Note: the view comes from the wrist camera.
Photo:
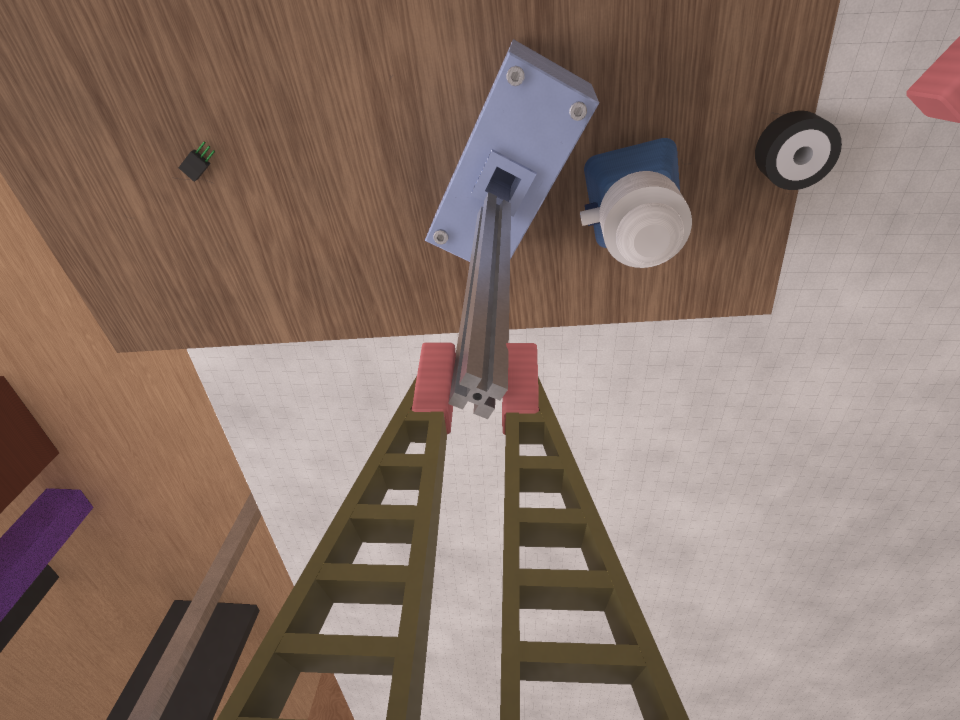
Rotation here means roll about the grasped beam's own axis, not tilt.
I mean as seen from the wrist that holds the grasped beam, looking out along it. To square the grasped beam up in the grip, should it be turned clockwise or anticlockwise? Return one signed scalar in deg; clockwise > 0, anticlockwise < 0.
-27
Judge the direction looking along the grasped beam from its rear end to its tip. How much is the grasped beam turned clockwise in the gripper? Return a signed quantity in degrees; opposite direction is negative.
+27
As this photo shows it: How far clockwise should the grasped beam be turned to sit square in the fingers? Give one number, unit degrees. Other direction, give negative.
-27
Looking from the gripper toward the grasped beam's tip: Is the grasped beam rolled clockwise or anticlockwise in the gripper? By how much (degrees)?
Clockwise, 27 degrees
